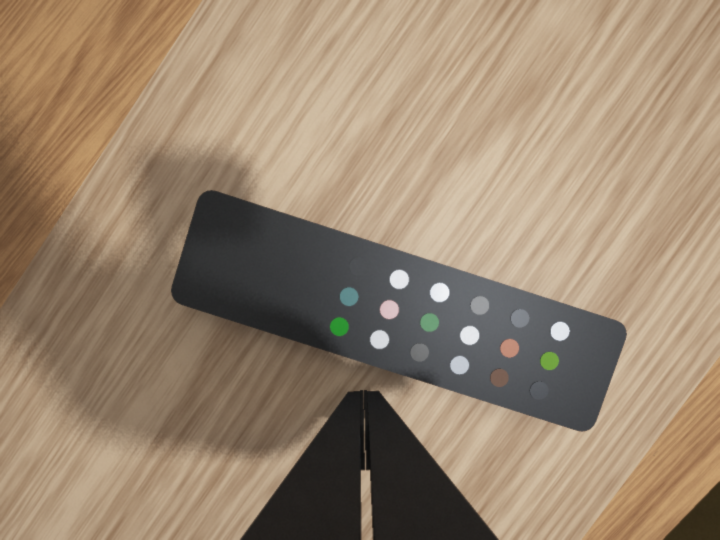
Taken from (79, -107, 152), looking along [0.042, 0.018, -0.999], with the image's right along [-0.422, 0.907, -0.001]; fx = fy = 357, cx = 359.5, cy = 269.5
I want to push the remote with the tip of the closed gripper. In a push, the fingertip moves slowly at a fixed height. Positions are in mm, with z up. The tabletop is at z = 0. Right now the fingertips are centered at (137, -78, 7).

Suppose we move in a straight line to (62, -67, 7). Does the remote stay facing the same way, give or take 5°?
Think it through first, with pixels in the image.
The push goes from (363, 408) to (465, 256).
In the image, it goes mostly up.
The center of mass is at (396, 309).
The push's line passes right of the center of mass.
Pushing up, right of the center of mass, turns it counterclockwise.
Answer: No.
